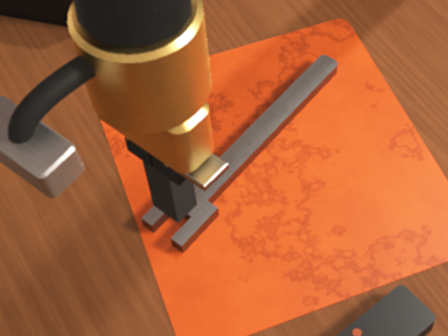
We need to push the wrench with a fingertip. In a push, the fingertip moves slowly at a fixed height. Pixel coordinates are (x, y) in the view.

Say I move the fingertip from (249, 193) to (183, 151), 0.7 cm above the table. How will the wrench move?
It slides, and turns clockwise by about 25° (seen from above).
